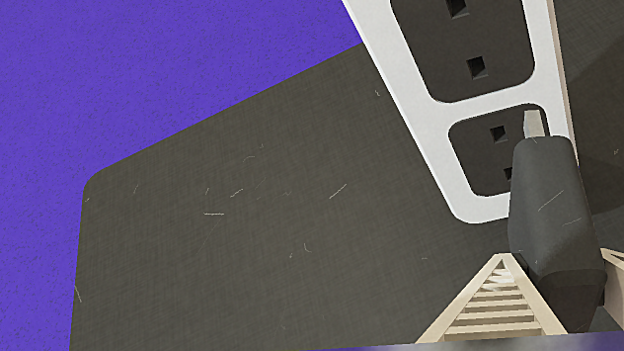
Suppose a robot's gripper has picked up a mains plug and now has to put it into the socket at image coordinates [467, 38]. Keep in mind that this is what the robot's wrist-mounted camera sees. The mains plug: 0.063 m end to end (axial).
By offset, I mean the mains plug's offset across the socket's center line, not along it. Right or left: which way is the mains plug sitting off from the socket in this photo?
right
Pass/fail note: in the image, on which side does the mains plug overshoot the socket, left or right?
Right
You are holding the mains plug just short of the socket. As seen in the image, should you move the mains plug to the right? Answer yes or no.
No
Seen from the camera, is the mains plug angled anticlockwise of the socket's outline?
No
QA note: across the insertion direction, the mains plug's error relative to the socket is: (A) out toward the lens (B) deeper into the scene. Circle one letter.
B
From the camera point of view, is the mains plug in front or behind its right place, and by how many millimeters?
Behind, 21.3 mm
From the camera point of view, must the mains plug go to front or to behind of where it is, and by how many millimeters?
To front, 21.3 mm
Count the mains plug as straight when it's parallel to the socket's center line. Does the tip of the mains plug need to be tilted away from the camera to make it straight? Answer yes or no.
no
